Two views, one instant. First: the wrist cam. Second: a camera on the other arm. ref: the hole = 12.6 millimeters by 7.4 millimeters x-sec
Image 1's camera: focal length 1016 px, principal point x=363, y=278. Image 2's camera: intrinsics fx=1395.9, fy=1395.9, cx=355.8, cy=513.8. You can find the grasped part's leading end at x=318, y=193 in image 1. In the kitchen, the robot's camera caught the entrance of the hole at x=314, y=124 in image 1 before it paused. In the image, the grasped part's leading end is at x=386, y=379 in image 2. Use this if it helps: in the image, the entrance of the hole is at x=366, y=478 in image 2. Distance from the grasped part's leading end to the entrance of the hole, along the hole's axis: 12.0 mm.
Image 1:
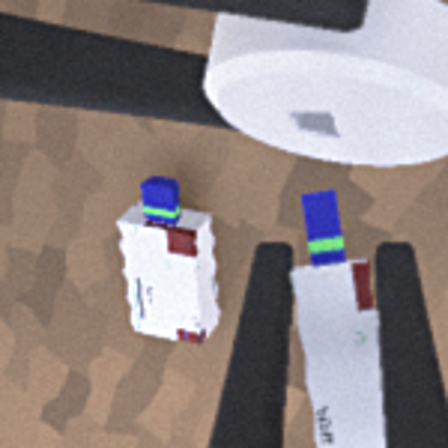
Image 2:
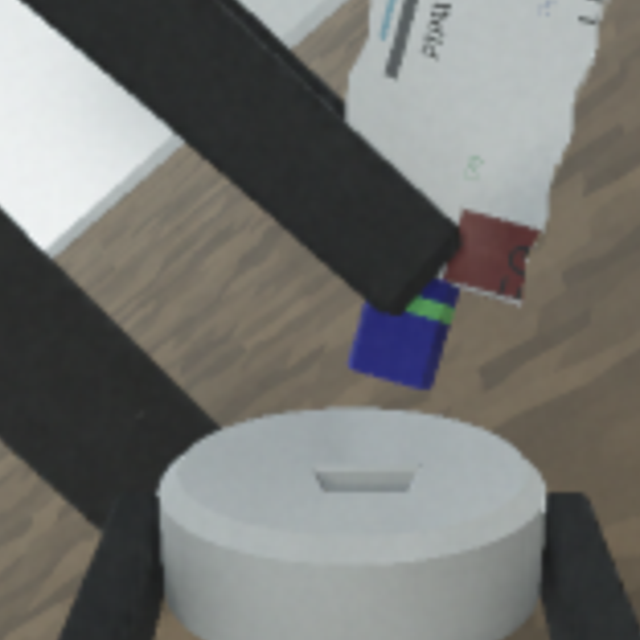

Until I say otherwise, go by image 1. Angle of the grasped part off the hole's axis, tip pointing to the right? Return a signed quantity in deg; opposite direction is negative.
-18
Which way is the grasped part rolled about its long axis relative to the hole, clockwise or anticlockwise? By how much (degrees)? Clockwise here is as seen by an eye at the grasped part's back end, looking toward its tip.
8° clockwise
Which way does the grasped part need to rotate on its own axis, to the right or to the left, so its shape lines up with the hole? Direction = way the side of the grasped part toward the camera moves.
left
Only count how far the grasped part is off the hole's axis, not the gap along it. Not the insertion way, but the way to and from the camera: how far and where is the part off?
1.9 mm too far from the camera
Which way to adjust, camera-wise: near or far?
Near.
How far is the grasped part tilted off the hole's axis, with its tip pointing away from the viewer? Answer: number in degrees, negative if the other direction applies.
-13
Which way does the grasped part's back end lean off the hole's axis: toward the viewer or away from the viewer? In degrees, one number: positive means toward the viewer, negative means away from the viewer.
-13
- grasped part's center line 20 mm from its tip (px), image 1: x=334, y=302
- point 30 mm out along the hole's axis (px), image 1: x=287, y=285
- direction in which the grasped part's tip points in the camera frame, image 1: [-0.15, -0.99, -0.04]
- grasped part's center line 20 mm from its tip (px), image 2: x=432, y=217
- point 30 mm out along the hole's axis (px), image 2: x=367, y=235
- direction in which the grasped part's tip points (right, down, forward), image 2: [-0.27, 0.95, 0.13]
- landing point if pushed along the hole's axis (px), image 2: x=385, y=472
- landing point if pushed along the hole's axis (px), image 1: x=328, y=130
